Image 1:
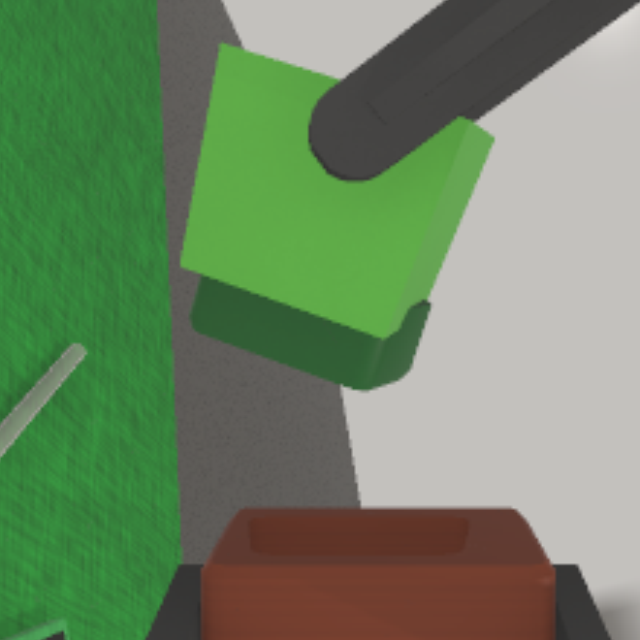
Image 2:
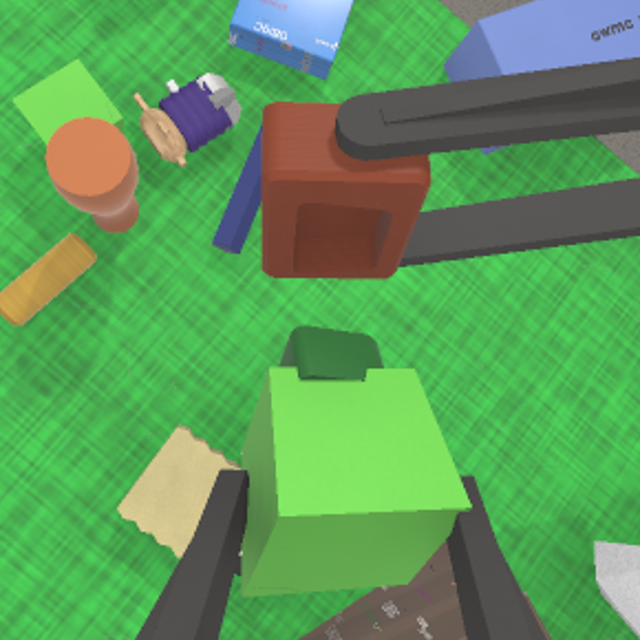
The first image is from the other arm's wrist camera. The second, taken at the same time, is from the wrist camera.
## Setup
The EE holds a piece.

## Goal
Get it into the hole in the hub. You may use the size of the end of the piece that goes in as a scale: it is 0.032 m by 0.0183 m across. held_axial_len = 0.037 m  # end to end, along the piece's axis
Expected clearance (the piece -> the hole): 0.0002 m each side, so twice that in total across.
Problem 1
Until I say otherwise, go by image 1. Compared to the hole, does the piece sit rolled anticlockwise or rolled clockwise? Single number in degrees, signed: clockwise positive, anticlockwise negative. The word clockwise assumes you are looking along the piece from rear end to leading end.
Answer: 12
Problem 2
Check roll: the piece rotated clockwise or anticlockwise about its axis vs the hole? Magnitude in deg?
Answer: clockwise, 12°
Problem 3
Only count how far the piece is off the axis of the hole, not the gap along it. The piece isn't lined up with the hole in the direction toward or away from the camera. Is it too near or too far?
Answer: Too far
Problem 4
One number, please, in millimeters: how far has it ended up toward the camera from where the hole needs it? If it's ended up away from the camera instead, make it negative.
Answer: -4.7 mm
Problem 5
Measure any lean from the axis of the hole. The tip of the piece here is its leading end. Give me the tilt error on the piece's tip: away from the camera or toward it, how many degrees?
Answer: Away from the camera, 8°
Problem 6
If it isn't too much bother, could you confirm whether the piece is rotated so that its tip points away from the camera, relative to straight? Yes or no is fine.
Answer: Yes
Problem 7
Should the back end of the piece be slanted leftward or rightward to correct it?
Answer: It should be slanted leftward.
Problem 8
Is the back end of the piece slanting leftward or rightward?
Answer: It slants rightward.
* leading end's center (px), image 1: (292, 351)
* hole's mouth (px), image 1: (358, 534)
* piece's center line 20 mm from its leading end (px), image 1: (333, 216)
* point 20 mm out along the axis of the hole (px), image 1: (358, 390)
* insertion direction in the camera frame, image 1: [0.00, 1.00, 0.03]
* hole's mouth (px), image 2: (339, 242)
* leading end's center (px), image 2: (318, 372)
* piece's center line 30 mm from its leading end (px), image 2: (343, 513)
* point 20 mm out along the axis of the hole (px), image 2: (342, 333)
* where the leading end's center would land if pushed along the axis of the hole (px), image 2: (316, 261)
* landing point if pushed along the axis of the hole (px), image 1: (292, 526)
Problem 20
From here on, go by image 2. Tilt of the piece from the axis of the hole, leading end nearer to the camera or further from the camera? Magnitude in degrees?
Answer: further, 17°
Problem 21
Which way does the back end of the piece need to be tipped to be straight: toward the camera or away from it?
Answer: The back end needs to be tipped away from the camera.
